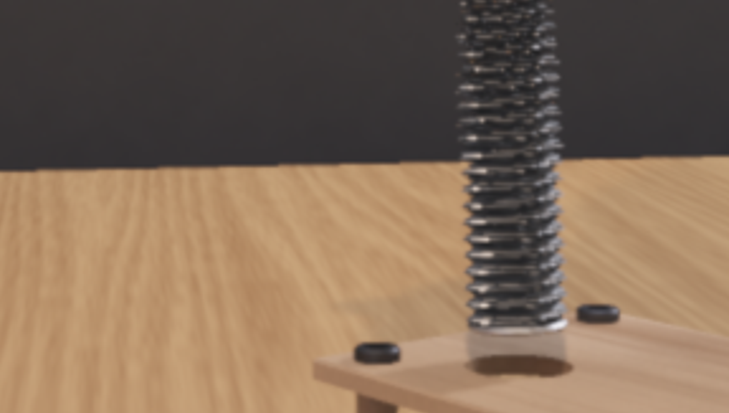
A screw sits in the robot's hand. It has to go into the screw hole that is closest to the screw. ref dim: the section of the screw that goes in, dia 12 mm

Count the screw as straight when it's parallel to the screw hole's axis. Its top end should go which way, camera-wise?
Toward the camera.
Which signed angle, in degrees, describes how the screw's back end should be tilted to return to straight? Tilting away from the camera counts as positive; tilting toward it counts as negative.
-2.7°
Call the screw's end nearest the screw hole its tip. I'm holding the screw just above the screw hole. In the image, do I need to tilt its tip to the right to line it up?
No
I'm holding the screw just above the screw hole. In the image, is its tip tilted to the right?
Yes
